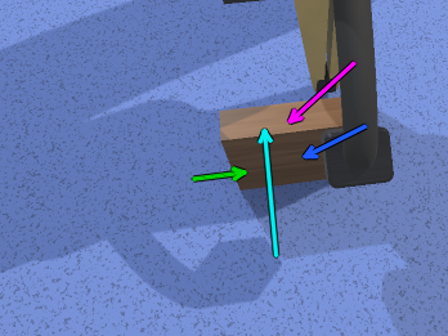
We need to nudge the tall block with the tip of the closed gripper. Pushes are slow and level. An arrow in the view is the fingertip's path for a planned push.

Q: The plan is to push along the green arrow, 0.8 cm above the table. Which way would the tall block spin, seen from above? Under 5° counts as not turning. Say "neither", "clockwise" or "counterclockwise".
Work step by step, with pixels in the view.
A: The push goes from (194, 178) to (244, 172).
In the view, it goes mostly right.
The center of mass is at (290, 147). Projected to the push's height, it's at (292, 166).
The push's line passes through the center of mass.
Pushing right, through the center of mass, slides it with almost no turn.
Answer: neither
